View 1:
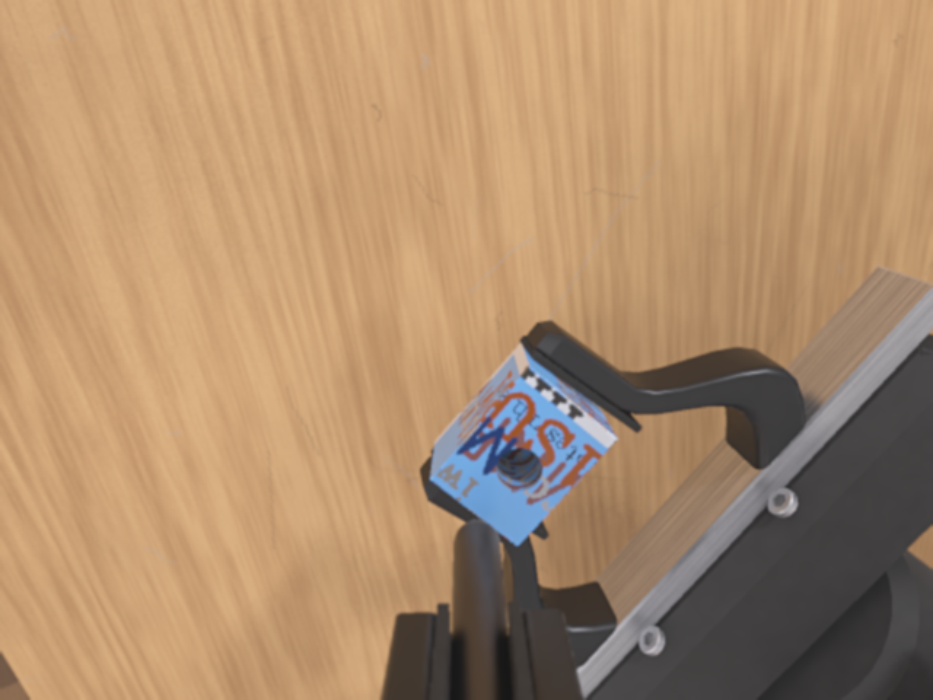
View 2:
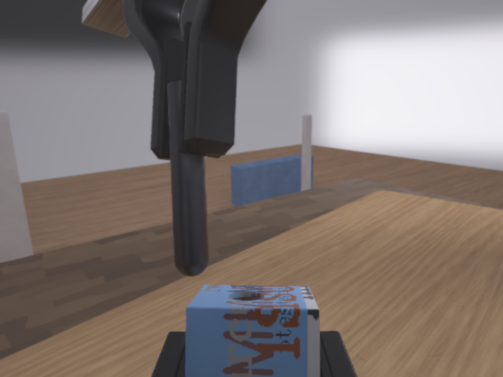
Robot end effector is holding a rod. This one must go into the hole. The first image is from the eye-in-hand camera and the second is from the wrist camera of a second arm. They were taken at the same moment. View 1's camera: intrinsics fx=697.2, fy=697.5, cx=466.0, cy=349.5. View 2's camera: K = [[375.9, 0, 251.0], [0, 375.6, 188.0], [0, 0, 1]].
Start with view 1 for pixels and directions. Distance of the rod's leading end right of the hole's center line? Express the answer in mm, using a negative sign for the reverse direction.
-7

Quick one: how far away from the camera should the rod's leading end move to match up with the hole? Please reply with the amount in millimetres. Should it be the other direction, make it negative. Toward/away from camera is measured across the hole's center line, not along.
-7

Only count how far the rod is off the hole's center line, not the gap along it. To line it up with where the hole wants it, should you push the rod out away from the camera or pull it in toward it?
Pull in

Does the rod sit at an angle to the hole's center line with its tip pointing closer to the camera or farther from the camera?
Closer
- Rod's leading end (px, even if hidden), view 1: (476,531)
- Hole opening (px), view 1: (519,469)
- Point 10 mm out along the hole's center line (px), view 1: (525,498)
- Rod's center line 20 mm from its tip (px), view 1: (479,621)
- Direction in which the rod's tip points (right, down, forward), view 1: [0.00, -0.28, 0.96]
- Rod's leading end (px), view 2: (192,276)
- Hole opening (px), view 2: (246,296)
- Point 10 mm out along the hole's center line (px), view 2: (246,243)
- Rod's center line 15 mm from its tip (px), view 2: (189,197)
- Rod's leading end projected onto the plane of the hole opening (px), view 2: (192,295)
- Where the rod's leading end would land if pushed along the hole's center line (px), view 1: (476,520)
